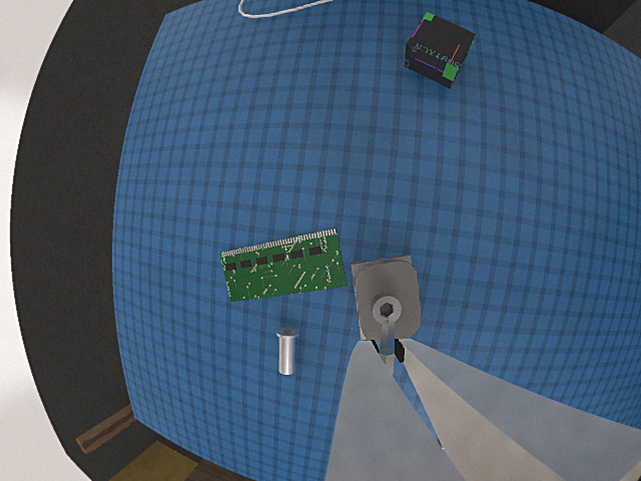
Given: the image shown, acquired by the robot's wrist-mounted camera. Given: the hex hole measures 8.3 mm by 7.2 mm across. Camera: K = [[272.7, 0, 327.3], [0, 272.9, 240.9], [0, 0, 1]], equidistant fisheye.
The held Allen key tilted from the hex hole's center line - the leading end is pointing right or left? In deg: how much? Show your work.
Leading end at [388, 325]
30 mm back along its center line: [386, 348]
If it were straight, that would be at [402, 346]
The difference has a component of 14.9 px left
At about 2.15 px/mm, that's 14.9 / 2.15 = 6.9 mm
Its tail end leans asin(6.9 / 30) = 13° that way, so its leading end points right
=> Right, 13°
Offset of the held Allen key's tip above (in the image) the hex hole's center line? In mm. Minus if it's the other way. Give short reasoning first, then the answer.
Leading end at [388, 325], hex hole at [387, 310]
Gap along the axis ≈ 7.2 mm
Pushed straight in, it lands at [385, 321]
Its miss has a component of 10.9 px toward the bottom of the picture
Scale that way ≈ 1.65 px/mm
Offset = 10.9 / 1.65 = 6.6 mm
=> -6.6
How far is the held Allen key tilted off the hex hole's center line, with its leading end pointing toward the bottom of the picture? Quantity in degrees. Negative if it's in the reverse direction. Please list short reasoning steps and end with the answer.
Leading end at [388, 325]
30 mm back along its center line: [386, 348]
If it were straight, that would be at [402, 346]
The difference has a component of 2.8 px toward the bottom of the picture
At about 2.0 px/mm, that's 2.8 / 2.0 = 1.4 mm
Its tail end leans asin(1.4 / 30) = 3° that way, so its leading end points toward the top of the picture
=> -3
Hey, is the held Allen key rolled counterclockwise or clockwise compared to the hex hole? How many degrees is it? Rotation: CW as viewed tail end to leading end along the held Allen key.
Clockwise, 8°
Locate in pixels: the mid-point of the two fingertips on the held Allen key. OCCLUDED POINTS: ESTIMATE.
[383, 345]
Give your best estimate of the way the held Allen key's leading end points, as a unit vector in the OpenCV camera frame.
[0.23, -0.07, 0.97]
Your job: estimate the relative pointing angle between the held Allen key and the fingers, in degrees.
14°
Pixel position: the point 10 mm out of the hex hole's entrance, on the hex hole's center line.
[391, 315]
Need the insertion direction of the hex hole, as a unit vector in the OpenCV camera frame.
[0.00, -0.02, 1.00]
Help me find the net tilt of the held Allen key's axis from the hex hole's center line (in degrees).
14°
